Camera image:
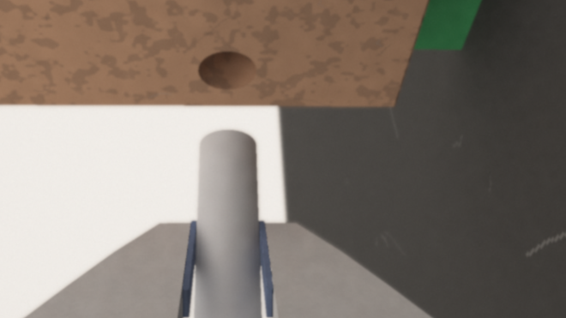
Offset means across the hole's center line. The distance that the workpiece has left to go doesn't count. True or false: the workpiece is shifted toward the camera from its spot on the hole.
True

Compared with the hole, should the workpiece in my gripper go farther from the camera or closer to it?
It should go farther from the camera.

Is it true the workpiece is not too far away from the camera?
Yes
